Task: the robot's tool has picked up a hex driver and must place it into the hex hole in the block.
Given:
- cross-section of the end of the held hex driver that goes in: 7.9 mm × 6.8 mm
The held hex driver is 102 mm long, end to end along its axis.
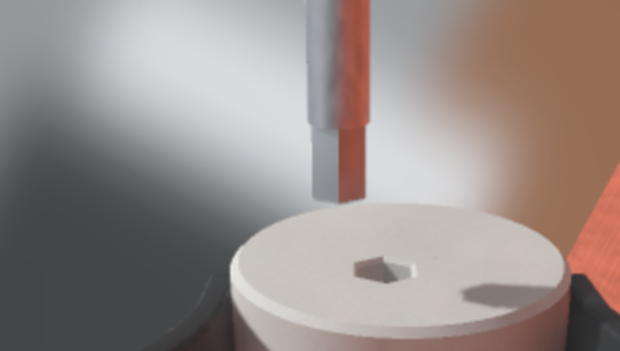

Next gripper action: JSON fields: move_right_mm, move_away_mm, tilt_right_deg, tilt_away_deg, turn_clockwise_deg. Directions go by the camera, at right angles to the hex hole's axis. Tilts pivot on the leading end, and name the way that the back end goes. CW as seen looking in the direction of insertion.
{"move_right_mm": 6.3, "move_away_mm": 6.2, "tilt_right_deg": 0, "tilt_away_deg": 0, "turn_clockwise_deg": 0}

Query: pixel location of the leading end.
(339, 196)

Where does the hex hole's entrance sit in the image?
(385, 269)

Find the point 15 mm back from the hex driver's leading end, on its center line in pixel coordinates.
(338, 82)

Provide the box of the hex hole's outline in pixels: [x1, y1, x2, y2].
[357, 258, 412, 281]

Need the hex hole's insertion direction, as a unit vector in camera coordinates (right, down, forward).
[0.00, 0.91, 0.41]

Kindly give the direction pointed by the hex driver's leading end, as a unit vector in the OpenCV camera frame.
[0.00, 0.91, 0.41]

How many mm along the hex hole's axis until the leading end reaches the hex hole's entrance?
12.8 mm

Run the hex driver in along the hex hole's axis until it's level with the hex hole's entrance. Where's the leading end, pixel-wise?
(339, 286)

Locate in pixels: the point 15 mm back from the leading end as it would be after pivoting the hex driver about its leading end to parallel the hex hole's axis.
(338, 82)
